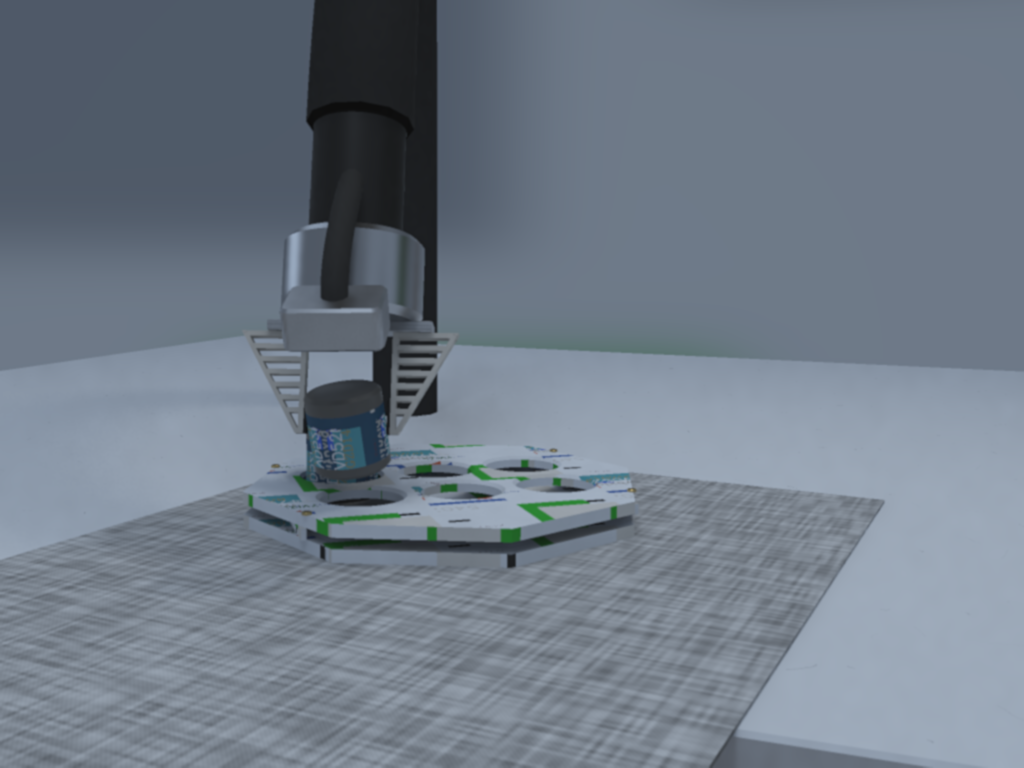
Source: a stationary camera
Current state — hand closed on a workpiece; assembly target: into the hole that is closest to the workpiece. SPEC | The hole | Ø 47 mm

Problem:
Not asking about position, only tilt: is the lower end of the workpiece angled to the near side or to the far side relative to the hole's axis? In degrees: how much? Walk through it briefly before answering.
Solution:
If it were straight, the workpiece would be seen about 78° from end-on
It's seen about 70° from end-on
Its rear end leans 78 - 70 = 8° to the near side, so its lower end points to the far side
Answer: Far side, 8 deg
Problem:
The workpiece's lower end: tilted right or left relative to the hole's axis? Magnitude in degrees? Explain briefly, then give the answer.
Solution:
Lower end at [353, 467]
30 mm back along its center line: [345, 416]
If it were straight, that would be at [353, 413]
The difference has a component of 7.4 px left
At about 1.84 px/mm, that's 7.4 / 1.84 = 4.0 mm
Its rear end leans asin(4.0 / 30) = 8° that way, so its lower end points right
Answer: Right, 8 deg
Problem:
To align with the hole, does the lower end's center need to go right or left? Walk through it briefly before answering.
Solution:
Lower end at [353, 467], hole at [361, 495]
Gap along the axis ≈ 16.4 mm
Pushed straight in, it lands at [353, 495]
Its miss has a component of 7.8 px left
Scale that way ≈ 1.81 px/mm
Offset = 7.8 / 1.81 = 4.3 mm
Answer: Right
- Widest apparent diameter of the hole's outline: 84 px
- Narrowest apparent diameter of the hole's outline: 19 px
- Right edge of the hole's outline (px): [403, 494]
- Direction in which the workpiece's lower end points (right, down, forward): [0.10, 0.95, 0.29]
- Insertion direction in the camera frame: [-0.01, 0.99, 0.13]
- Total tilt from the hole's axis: 11 deg
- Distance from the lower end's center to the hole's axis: 4.3 mm
